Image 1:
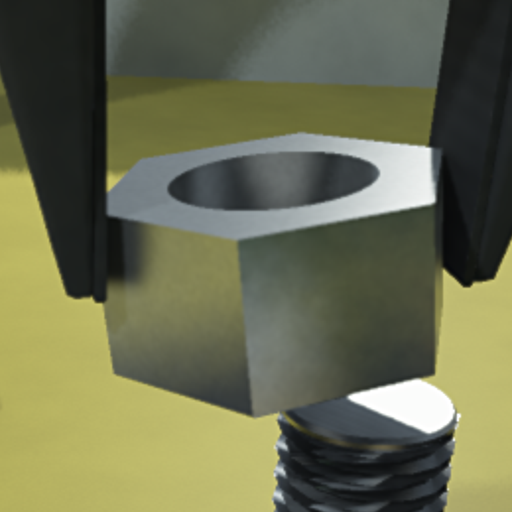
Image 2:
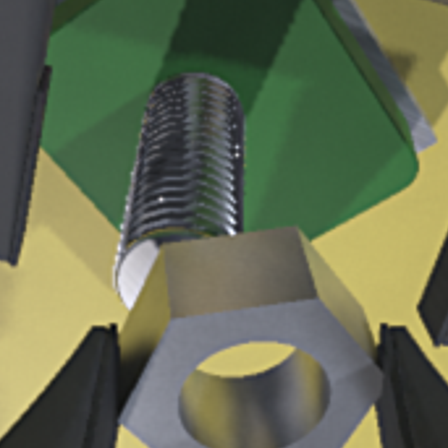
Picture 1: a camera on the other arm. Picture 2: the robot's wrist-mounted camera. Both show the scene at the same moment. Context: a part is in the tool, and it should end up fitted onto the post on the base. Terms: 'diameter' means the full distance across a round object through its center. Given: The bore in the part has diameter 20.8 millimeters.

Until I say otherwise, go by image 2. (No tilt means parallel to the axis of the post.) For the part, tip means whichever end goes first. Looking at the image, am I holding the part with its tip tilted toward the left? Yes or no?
Yes
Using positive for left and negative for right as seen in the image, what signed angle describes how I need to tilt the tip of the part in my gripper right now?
-7.6°
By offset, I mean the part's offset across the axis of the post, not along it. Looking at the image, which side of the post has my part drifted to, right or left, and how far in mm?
Right, 9 mm
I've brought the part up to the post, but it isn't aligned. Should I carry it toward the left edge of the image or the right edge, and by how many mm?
The left edge, 9 mm
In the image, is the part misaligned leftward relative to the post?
No
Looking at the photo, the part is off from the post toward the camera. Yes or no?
No
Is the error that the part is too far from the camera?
Yes
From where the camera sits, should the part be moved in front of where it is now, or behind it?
in front
